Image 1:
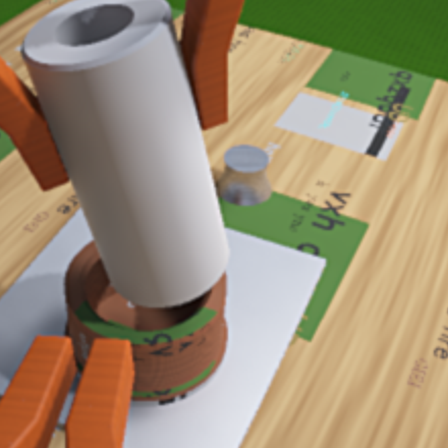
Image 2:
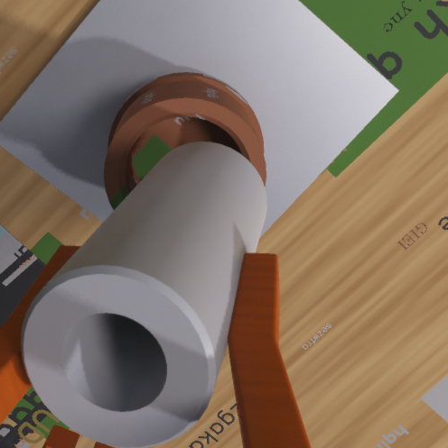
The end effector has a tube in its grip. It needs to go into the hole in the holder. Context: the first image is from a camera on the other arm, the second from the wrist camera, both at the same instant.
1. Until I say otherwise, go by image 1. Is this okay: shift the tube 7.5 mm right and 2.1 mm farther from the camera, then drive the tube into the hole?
Not yet. That move goes the wrong way. Tilt the tube's rear end 13° right, pivoting on its tip. Move the tube 7.5 mm left and 2.1 mm farther from the camera. Then push it straight in.
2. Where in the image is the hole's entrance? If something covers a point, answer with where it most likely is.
(145, 280)
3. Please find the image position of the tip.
(168, 259)
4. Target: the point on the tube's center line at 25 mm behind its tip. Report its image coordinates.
(150, 203)
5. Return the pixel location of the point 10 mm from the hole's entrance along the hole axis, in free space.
(145, 259)
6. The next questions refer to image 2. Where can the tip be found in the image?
(206, 200)
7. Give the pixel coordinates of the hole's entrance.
(185, 176)
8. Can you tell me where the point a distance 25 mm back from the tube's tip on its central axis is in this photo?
(188, 232)
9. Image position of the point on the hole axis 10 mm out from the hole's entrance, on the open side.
(185, 187)
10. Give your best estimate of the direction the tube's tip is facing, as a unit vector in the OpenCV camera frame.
[0.18, -0.21, 0.96]
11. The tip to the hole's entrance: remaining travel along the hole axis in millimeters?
11.7 mm
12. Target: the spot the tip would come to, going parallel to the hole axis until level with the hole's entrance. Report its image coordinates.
(205, 186)
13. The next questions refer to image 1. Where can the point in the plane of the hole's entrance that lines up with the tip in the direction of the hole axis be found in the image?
(167, 284)
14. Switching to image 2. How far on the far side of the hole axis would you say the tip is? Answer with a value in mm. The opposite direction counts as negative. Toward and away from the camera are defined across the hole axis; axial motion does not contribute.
3.9
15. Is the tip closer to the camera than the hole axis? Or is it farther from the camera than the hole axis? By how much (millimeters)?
3.9 mm farther
